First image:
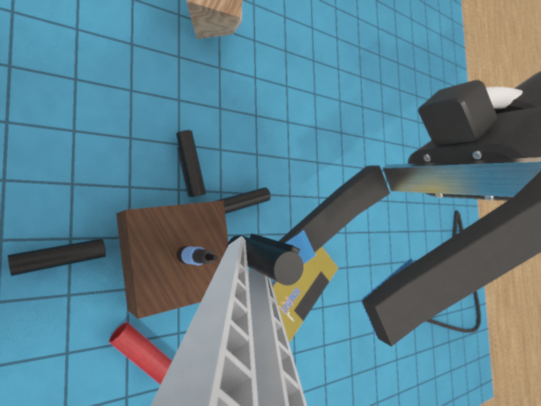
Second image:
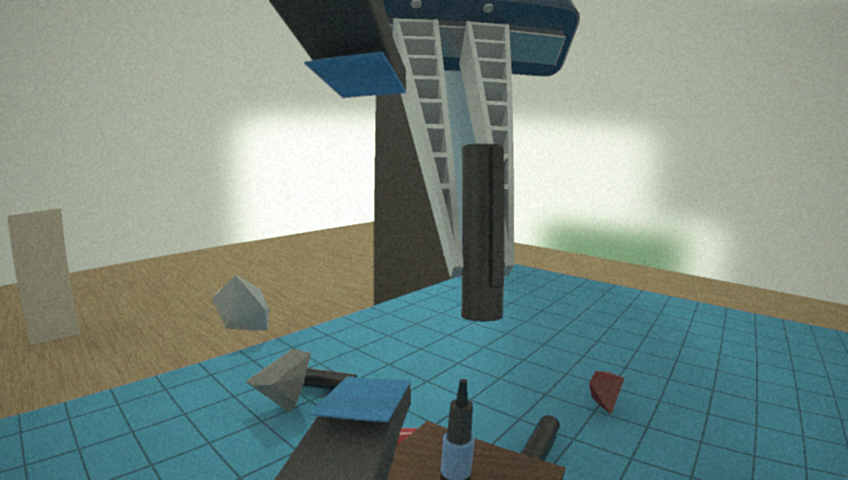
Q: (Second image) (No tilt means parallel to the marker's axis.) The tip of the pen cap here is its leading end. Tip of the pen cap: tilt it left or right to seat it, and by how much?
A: Left by 3°
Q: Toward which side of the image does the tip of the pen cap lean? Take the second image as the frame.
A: Right
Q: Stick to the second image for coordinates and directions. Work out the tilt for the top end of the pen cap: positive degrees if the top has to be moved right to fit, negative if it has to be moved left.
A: +3°
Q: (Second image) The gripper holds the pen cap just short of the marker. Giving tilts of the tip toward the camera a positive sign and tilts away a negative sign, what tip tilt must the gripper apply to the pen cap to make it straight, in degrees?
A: -10°
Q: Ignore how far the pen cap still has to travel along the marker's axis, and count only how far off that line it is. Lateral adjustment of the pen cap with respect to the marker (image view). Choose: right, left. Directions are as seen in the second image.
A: Left
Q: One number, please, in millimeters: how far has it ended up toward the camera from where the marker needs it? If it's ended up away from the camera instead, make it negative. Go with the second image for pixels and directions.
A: +4.7 mm
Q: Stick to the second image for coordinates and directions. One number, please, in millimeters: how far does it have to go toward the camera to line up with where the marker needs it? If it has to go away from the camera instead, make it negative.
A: -4.7 mm
